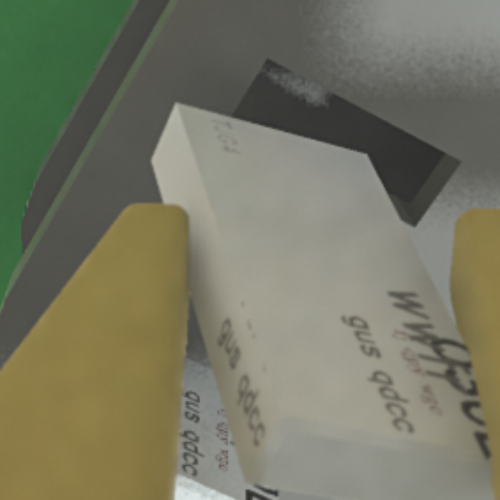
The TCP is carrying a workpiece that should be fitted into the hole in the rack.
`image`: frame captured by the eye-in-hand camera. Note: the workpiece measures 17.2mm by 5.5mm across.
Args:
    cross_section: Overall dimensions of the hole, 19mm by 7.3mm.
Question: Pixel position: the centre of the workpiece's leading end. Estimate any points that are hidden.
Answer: [259, 153]
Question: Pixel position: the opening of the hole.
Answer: [343, 145]
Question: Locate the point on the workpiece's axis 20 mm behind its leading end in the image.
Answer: [317, 298]
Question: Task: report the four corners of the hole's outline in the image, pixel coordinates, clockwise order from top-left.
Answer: [267, 58], [462, 161], [415, 227], [223, 129]
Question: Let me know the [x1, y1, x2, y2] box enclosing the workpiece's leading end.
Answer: [159, 106, 356, 197]
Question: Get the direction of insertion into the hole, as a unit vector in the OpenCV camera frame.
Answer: [-0.01, -0.47, 0.88]
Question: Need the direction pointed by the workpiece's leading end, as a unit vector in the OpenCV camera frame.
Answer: [-0.21, -0.54, 0.81]
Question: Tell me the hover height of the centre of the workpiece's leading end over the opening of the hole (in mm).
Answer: 3.3
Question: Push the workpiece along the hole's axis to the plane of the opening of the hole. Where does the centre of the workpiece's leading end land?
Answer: [258, 136]
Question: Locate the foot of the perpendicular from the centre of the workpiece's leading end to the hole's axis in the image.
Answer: [345, 162]
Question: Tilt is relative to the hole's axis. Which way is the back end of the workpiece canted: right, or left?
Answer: It's canted right.
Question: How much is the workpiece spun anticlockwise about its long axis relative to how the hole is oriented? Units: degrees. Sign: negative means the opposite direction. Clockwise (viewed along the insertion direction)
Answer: 7.3
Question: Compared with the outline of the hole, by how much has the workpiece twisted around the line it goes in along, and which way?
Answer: Anticlockwise, 7.3°.
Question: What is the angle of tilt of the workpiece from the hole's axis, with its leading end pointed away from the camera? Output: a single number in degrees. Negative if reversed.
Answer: -6.6
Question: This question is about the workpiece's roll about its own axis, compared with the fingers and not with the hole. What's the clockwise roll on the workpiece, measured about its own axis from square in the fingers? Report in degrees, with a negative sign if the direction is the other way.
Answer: 22.2
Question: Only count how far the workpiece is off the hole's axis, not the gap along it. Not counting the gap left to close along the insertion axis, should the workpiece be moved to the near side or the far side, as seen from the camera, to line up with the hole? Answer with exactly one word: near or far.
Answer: far
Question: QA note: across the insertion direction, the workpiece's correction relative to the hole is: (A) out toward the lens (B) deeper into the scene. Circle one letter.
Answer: B
